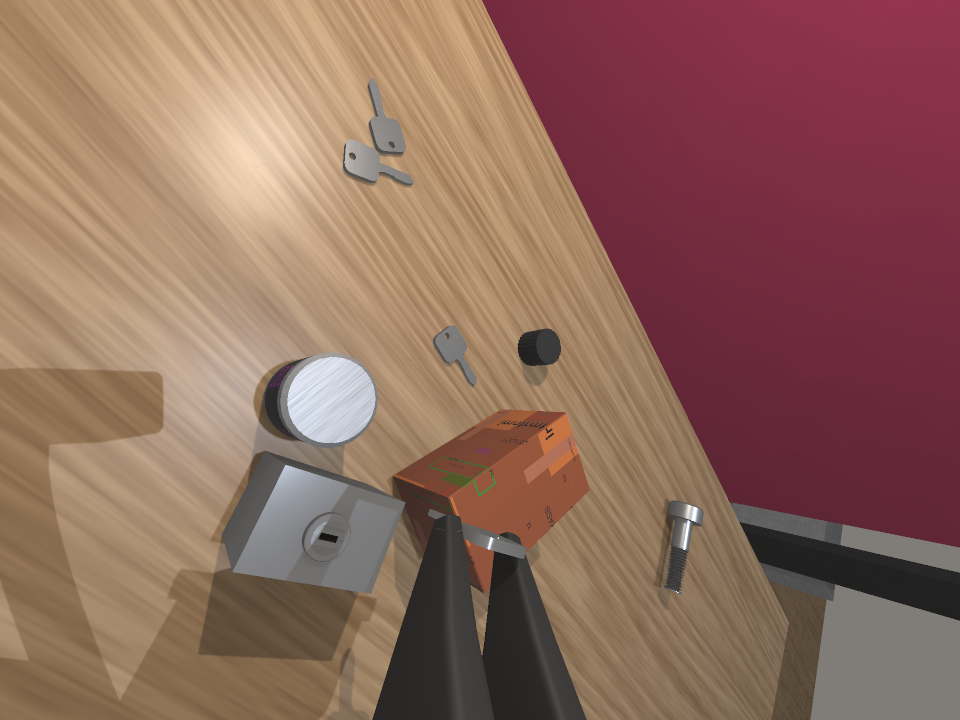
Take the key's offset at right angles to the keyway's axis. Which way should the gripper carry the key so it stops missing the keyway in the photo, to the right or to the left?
It should carry it to the left.

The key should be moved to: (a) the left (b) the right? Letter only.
a

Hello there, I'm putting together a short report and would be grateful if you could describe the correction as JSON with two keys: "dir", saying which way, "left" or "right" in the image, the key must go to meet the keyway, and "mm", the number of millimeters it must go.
{"dir": "left", "mm": 26.3}

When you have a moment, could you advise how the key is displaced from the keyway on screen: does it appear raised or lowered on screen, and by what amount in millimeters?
Raised, 12.1 mm
